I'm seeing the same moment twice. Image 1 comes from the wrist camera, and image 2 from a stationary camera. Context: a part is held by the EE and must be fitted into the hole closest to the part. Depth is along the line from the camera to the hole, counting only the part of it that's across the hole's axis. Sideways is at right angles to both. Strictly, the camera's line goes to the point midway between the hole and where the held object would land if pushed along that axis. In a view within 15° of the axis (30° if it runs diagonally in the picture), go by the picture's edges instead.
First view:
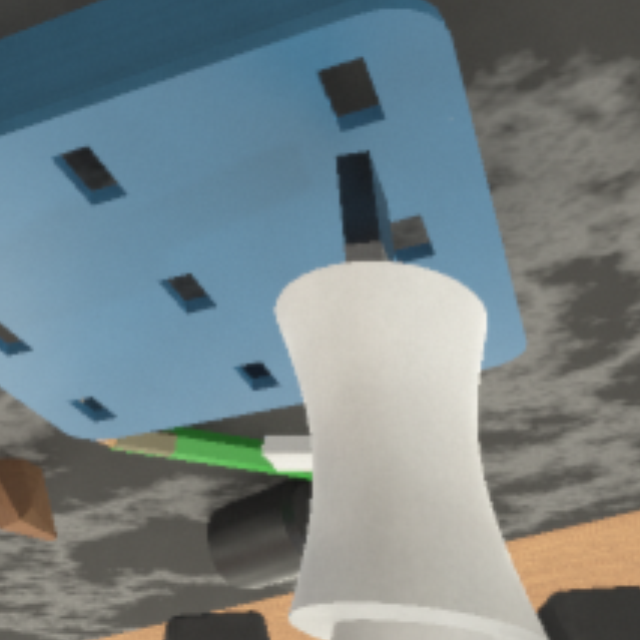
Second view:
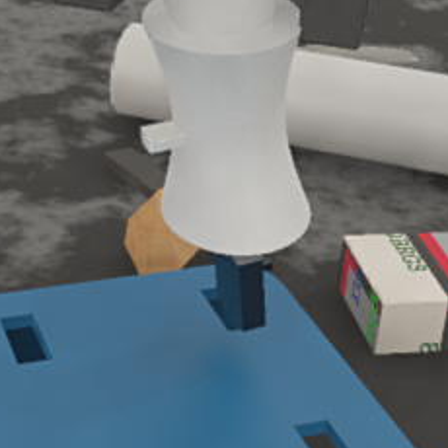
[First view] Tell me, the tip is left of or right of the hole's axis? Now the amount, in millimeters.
2.0 mm left

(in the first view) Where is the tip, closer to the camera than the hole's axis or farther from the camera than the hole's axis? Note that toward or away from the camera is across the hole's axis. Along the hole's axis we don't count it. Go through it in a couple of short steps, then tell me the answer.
The first view: tip at (361, 177), hole at (351, 96)
The second view: tip at (241, 310), hole at (228, 307)
Let g be the gap along the axis, d the offset away from the first view's camera, and s the offset to the right in the first view
s ≈ -2.0 mm
In the first view it looks 11.8 mm out along the axis: 0.8 g + 0.6 d + 0.01 s = 11.8
In the second view it looks -0.3 mm out along the axis: 0.84 g - 0.5 d + 0.21 s = -0.3
Solving: g = 6.6 mm, d = 10.9 mm
Answer: farther

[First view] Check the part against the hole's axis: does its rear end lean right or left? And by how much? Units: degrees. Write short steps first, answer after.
Tip at (361, 177)
50 mm back along its center line: (404, 546)
If it were straight, that would be at (476, 545)
The difference has a component of 69.7 px left
At about 9.48 px/mm, that's 69.7 / 9.48 = 7.4 mm
Its rear end leans asin(7.4 / 50) = 9° that way, so its tip points right
Answer: 9° left

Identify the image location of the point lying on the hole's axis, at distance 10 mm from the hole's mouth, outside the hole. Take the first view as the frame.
(369, 152)

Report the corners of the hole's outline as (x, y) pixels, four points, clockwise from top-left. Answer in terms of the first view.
(315, 71), (363, 56), (386, 119), (341, 132)

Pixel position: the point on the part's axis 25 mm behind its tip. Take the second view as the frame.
(233, 195)

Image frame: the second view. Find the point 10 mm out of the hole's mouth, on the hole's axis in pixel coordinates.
(233, 264)

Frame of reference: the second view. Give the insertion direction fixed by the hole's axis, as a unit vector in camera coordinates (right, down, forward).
[-0.07, 0.90, 0.43]

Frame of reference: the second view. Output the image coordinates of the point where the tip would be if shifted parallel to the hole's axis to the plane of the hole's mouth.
(238, 340)

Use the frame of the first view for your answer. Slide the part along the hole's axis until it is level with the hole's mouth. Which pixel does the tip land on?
(350, 141)

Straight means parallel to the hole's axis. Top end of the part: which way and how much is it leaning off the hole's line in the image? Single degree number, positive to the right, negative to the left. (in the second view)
-8°

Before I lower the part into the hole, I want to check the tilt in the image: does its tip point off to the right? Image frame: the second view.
Yes
